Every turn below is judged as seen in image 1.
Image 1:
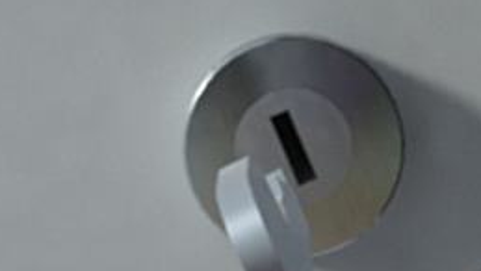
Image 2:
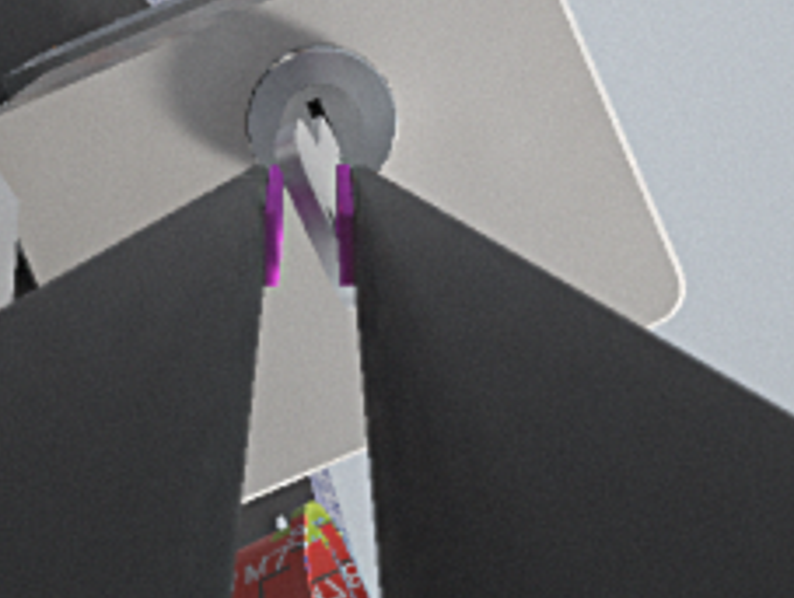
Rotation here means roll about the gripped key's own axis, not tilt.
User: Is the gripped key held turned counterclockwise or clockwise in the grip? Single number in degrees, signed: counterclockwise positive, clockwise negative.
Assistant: +26
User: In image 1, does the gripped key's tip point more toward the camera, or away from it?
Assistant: Away
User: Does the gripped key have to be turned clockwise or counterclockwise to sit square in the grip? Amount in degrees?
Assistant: Clockwise, 26°
